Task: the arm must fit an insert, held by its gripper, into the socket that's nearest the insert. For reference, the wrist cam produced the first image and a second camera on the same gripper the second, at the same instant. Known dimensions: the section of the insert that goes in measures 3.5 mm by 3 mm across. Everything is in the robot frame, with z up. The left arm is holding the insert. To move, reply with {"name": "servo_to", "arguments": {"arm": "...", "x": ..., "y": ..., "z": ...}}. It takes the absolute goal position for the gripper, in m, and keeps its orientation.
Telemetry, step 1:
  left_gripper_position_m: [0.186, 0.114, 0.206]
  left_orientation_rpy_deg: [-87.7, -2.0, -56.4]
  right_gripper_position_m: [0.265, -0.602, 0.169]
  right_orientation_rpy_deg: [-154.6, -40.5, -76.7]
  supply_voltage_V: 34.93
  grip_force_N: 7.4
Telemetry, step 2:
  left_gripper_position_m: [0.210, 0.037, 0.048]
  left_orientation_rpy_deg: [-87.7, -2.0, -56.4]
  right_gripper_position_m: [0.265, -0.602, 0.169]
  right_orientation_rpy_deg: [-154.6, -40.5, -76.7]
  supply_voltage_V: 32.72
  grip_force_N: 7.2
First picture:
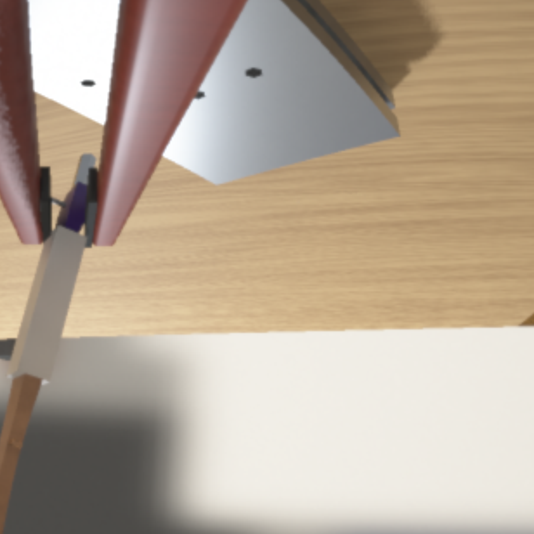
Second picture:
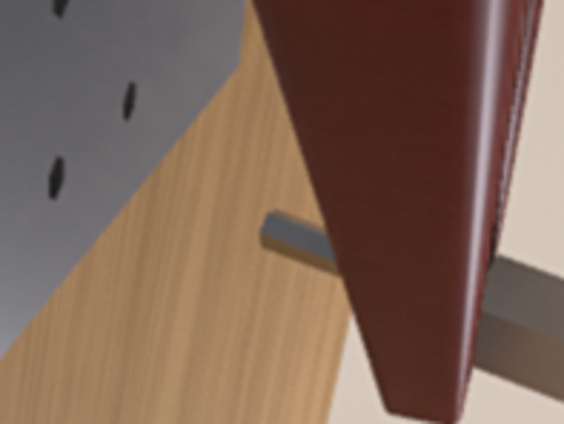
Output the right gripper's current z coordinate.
0.169
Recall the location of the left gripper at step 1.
[0.186, 0.114, 0.206]
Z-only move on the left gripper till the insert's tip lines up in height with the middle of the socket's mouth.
{"name": "servo_to", "arguments": {"arm": "left", "x": 0.210, "y": 0.037, "z": 0.030}}
